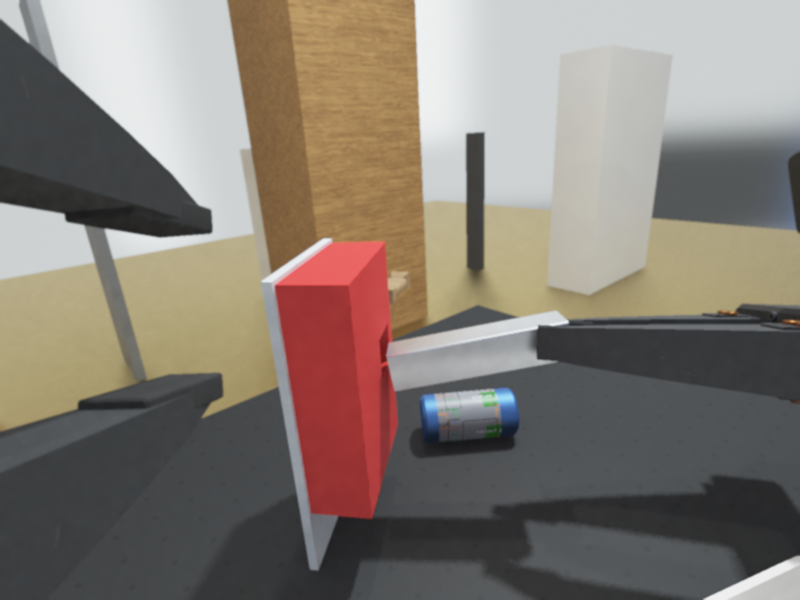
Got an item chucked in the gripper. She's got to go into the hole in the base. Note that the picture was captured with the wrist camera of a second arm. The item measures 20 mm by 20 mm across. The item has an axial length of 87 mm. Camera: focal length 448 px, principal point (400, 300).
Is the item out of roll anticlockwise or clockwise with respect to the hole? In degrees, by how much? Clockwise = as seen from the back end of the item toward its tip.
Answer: 5° clockwise
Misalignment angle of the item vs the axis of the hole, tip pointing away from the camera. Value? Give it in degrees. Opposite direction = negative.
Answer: -3
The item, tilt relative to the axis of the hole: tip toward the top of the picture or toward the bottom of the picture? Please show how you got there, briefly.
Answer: Tip at (391, 367)
50 mm back along its center line: (489, 348)
If it were straight, that would be at (492, 369)
The difference has a component of 20.9 px toward the top of the picture
At about 2.04 px/mm, that's 20.9 / 2.04 = 10.2 mm
Its back end leans asin(10.2 / 50) = 12° that way, so its tip points toward the bottom of the picture
Final answer: down
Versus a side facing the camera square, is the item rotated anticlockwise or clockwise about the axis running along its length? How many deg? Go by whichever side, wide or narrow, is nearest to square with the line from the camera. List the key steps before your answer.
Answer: Across its tip, its midline runs from (387, 348) to (396, 384)
Square to the camera, that would run from (388, 347) to (395, 386)
So it's rolled about 22° anticlockwise
Final answer: 22° anticlockwise
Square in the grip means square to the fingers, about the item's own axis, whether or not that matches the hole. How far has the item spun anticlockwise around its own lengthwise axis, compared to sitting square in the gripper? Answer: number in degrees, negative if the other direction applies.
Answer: 14
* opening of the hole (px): (385, 350)
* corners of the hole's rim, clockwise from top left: (387, 322), (390, 360), (382, 380), (379, 340)
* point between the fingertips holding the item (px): (535, 338)
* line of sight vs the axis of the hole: 78°
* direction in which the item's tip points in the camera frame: [-0.98, 0.19, 0.08]
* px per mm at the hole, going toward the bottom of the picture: 2.0
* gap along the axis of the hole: 3.5 mm
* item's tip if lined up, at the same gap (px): (391, 351)
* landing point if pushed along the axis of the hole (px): (385, 366)
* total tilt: 12°
